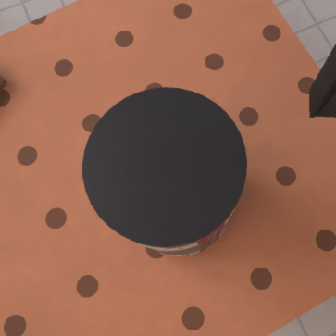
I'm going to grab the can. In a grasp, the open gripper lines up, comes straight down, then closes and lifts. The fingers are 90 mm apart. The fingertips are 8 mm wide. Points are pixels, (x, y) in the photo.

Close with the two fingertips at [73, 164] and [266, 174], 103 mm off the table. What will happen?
It's held firmly, and lifts cleanly.
